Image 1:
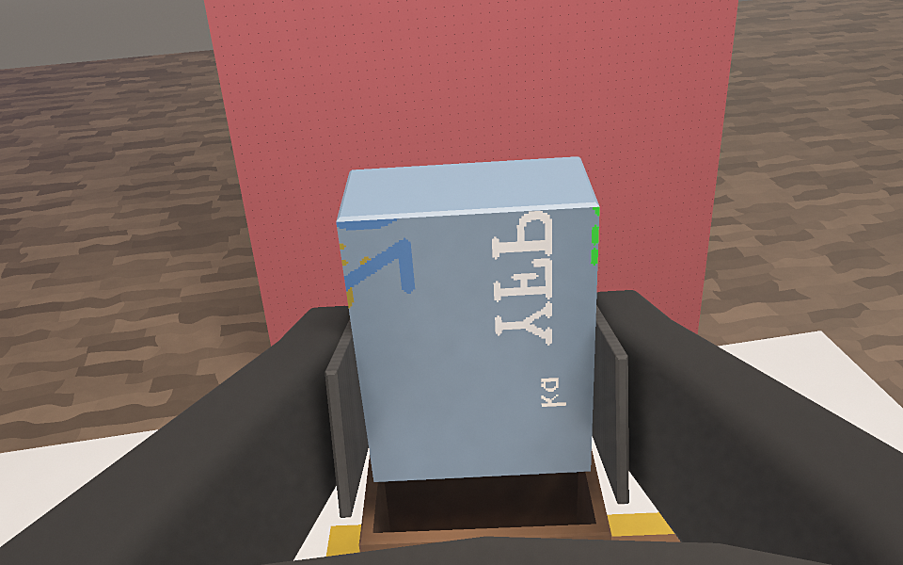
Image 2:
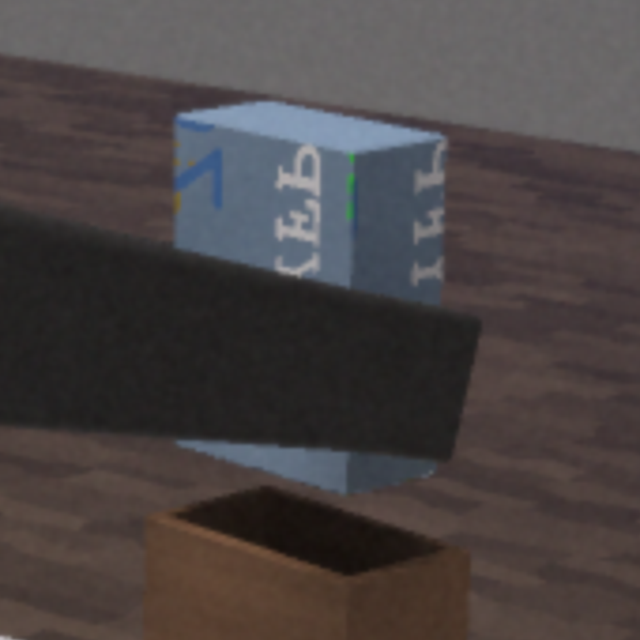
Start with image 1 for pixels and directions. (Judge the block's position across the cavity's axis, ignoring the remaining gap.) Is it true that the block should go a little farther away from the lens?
Yes
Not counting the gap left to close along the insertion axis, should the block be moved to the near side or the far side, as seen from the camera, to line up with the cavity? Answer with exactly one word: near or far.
far
